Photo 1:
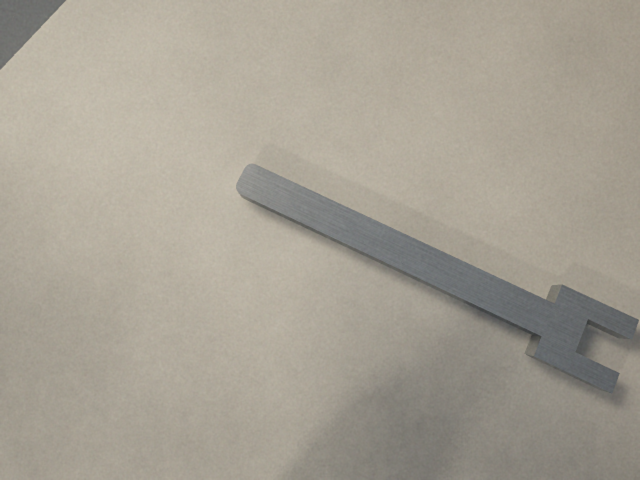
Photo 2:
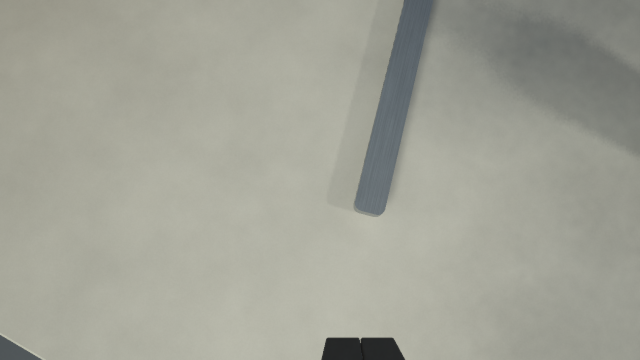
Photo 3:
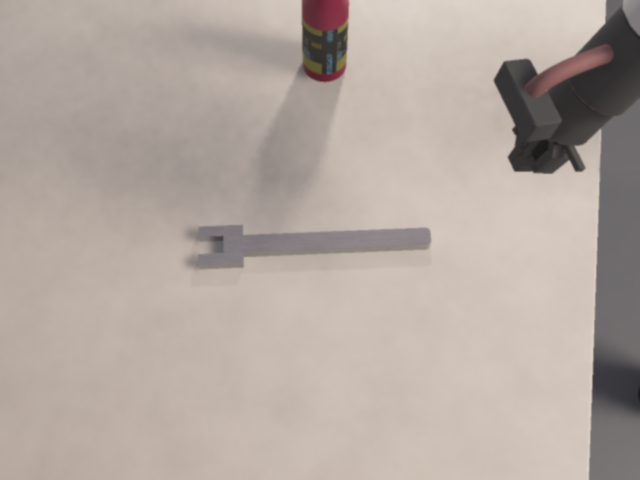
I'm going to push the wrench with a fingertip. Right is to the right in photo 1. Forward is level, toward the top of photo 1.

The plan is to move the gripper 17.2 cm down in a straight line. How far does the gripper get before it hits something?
About 14.8 cm
